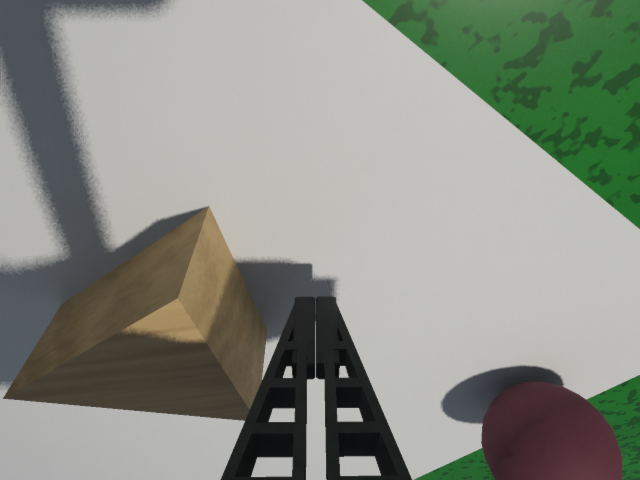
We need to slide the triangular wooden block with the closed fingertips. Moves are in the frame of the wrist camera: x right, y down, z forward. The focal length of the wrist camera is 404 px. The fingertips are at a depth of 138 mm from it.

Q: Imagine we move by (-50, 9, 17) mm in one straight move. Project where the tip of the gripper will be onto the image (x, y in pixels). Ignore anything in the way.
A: (186, 321)

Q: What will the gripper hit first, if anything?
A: The triangular wooden block

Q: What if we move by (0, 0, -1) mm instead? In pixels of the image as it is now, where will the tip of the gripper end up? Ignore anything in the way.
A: (315, 304)

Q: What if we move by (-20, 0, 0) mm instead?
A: (257, 303)

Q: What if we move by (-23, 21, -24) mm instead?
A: (232, 391)

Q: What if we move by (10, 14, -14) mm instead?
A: (345, 357)

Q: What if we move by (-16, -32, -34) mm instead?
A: (252, 202)

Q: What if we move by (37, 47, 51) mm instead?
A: (394, 388)
